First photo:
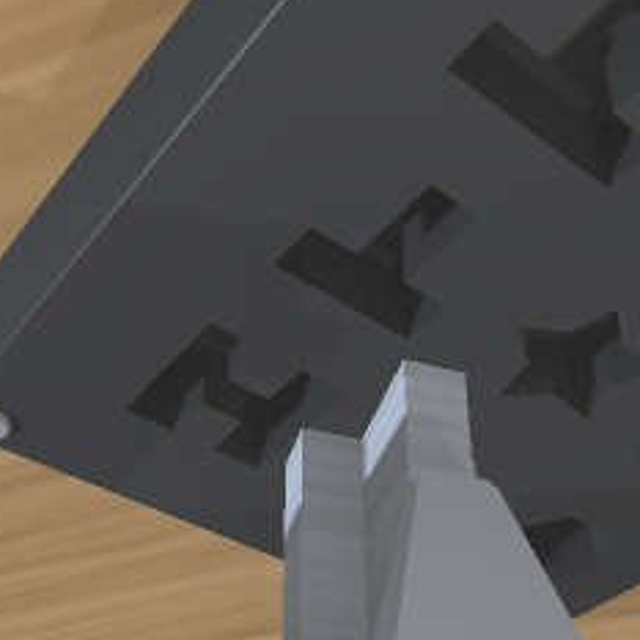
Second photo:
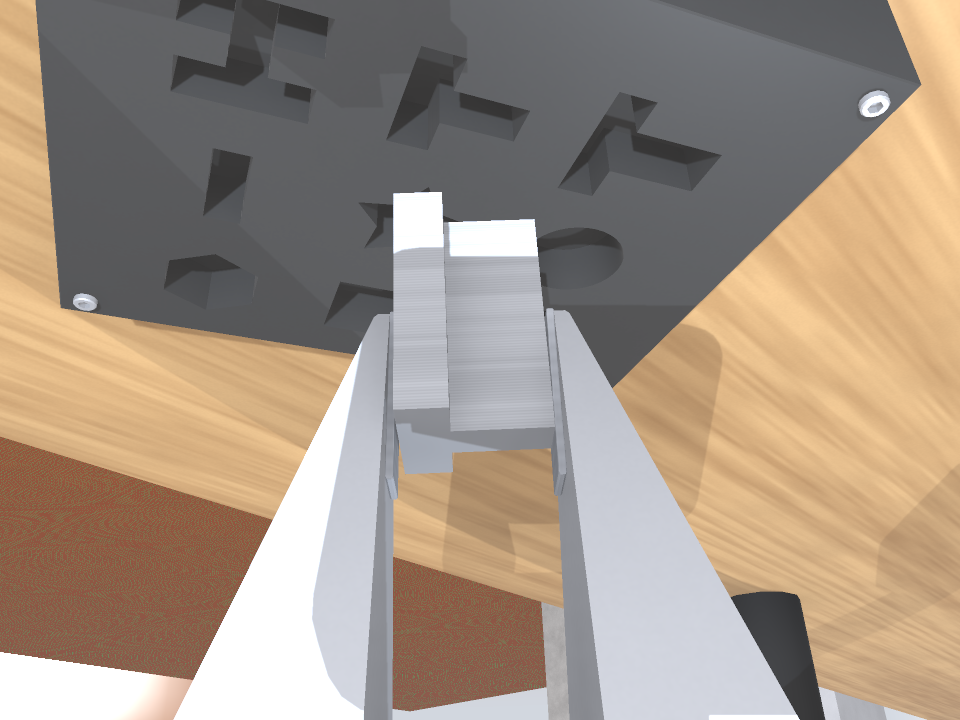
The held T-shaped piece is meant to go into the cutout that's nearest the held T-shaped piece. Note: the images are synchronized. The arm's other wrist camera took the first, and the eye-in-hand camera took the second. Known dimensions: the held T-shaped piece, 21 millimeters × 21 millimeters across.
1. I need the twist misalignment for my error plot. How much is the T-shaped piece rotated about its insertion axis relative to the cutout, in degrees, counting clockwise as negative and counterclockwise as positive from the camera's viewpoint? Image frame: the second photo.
20.0°

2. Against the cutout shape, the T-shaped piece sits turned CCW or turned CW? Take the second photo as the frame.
CCW

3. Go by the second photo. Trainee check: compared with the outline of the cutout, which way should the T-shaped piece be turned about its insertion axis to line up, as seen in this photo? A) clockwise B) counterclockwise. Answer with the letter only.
A
